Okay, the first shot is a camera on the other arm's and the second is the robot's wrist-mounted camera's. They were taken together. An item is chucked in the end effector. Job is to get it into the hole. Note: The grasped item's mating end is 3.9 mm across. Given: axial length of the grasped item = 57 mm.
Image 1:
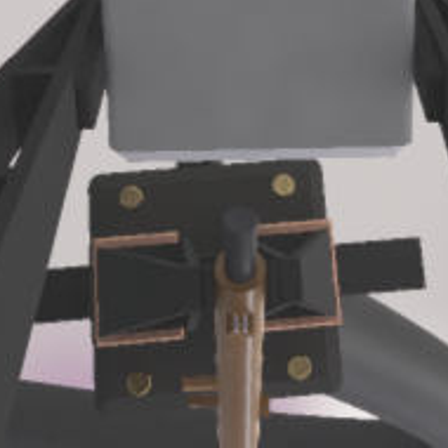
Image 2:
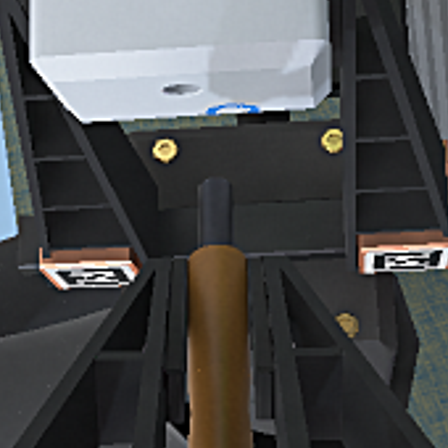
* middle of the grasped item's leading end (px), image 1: (240, 219)
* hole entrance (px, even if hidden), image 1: (264, 119)
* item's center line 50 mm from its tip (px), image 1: (238, 417)
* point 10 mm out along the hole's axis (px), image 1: (266, 198)
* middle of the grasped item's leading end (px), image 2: (215, 188)
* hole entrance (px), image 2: (182, 90)
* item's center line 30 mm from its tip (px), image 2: (220, 424)
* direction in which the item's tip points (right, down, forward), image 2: [-0.03, -0.75, 0.67]
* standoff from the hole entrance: 10.6 mm
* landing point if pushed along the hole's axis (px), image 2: (212, 98)
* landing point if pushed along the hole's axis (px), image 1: (238, 133)

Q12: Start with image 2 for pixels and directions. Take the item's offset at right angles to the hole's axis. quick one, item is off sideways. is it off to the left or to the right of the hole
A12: to the right

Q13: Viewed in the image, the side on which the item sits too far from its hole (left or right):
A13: Right

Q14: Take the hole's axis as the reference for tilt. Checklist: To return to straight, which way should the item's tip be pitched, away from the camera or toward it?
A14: The tip should be pitched 28.6° toward the camera.

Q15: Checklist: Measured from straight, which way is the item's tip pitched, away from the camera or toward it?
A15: The tip is pitched 28.6° away from the camera.

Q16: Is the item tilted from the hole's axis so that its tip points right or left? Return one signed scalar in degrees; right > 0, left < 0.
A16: 1.1

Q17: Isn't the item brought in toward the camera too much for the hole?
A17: No

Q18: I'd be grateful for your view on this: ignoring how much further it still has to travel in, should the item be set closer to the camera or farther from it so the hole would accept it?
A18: closer
